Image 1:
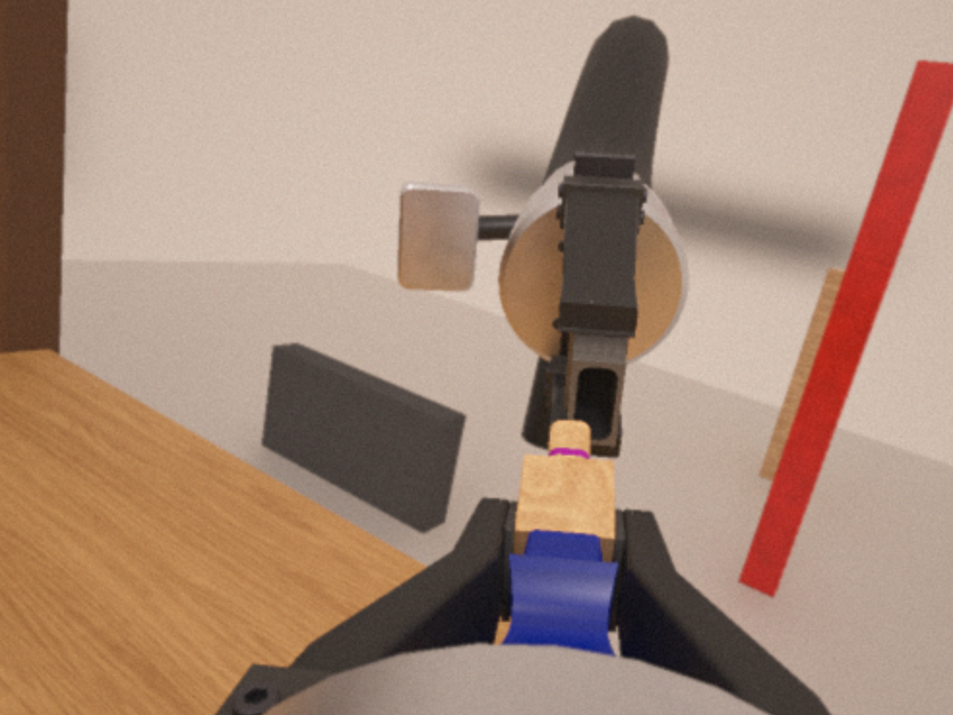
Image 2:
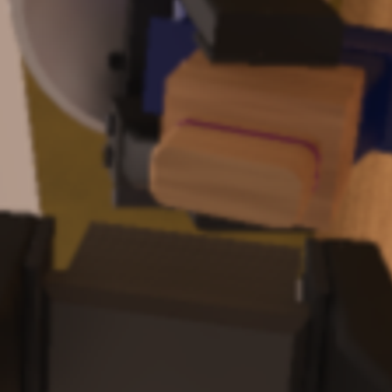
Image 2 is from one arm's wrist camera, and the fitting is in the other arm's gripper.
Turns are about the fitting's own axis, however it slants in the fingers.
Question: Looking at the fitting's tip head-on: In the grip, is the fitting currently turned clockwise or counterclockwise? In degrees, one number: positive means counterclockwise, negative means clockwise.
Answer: 0
